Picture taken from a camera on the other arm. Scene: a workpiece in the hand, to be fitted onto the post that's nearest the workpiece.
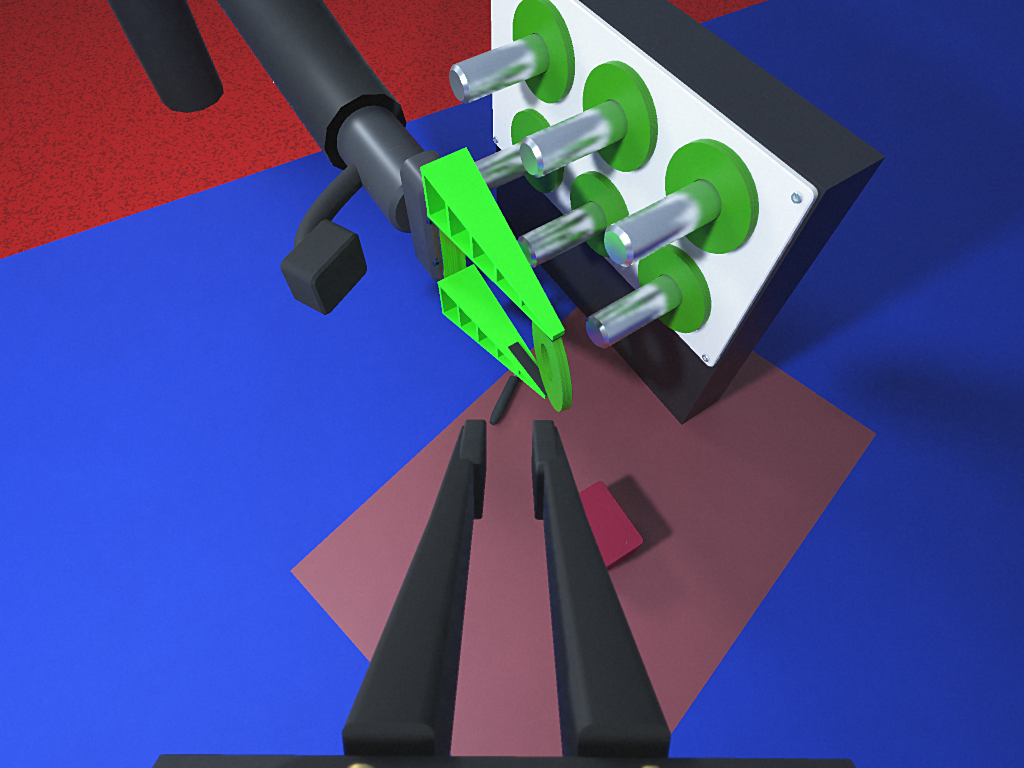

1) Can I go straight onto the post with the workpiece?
No. Tilt the workpiece's tail end 16.1° toward the bottom of the picture and 8.7° nearer to the camera, pivoting on its leading end. Move the workpiece 1.8 mm toward the top of the picture and 0.7 mm further from the camera. Then slide it straight on.
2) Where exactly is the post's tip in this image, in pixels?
[594, 333]
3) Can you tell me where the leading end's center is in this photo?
[556, 360]
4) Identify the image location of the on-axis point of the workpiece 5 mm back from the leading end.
[546, 362]
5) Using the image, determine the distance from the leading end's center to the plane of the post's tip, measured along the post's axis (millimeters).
26.1 mm
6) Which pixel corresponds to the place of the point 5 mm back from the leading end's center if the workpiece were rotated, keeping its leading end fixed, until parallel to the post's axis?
[548, 364]
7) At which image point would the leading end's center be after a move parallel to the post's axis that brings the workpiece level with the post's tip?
[596, 336]
